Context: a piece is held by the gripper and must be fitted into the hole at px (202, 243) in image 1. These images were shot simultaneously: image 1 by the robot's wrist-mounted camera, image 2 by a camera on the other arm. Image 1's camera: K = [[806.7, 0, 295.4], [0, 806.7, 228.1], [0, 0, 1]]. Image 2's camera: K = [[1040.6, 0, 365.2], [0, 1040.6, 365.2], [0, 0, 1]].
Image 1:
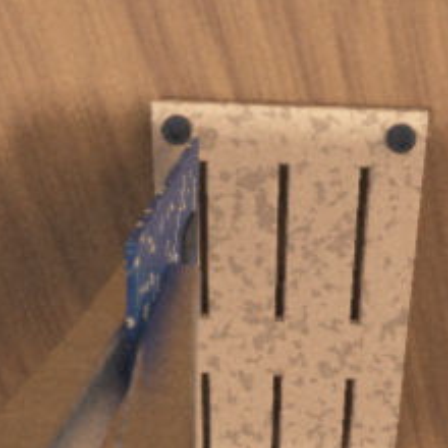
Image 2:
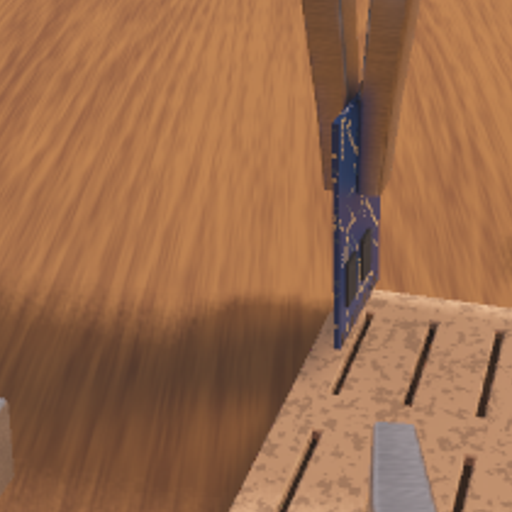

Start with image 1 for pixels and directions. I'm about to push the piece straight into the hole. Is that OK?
Not yet. Move the piece 3.0 mm right and 7.0 mm away from the camera. Then push it straight in.
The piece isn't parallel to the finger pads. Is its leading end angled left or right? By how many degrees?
Right, 1°
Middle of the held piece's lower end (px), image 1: (194, 224)
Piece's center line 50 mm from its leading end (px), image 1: (143, 339)
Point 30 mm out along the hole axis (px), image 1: (182, 308)
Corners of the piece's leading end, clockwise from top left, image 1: (192, 137), (200, 137), (197, 304), (190, 303)
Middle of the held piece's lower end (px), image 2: (357, 313)
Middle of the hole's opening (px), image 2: (353, 350)
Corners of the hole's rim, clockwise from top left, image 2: (366, 311), (374, 312), (338, 393), (329, 392)
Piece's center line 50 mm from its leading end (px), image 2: (358, 125)
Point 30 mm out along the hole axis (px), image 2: (355, 245)
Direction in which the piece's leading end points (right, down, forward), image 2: [-0.01, 0.85, 0.53]
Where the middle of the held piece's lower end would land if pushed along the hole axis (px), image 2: (357, 334)
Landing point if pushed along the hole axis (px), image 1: (199, 212)
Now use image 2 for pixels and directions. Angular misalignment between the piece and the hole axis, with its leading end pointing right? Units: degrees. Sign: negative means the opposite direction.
+1
